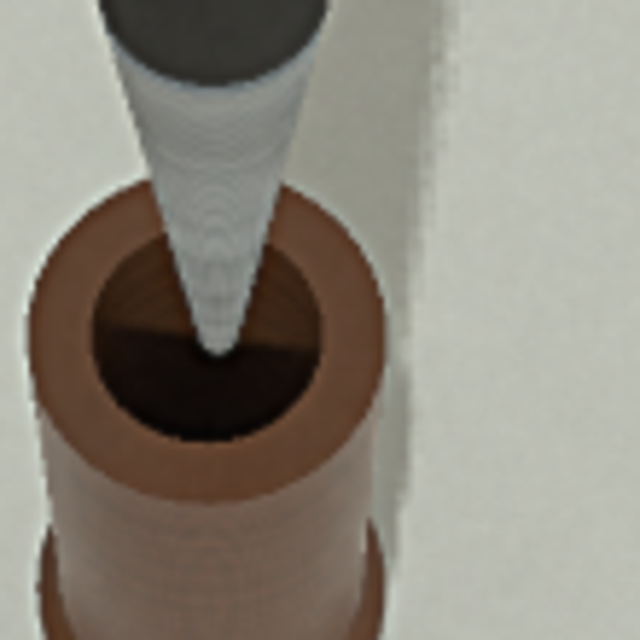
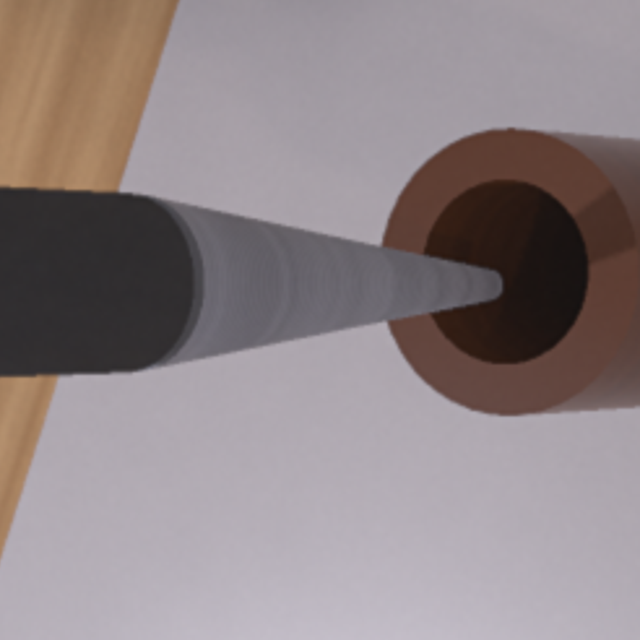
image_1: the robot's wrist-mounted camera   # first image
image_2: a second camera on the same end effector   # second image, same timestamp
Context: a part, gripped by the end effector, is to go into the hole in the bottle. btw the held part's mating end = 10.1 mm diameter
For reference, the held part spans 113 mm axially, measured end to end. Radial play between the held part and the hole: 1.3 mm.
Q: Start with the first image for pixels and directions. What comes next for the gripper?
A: It's lined up and straight, so slide it straight in.
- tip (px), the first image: [218, 334]
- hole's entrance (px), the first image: [206, 334]
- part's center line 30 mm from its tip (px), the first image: [214, 71]
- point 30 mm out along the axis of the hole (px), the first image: [201, 75]
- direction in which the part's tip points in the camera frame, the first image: [0.01, 0.26, 0.96]
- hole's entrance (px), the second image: [502, 272]
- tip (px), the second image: [489, 285]
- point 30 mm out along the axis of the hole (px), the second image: [231, 269]
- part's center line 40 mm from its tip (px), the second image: [104, 282]
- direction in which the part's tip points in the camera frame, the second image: [0.75, 0.01, 0.67]
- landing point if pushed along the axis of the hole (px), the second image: [500, 285]
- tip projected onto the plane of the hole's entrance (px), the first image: [218, 344]
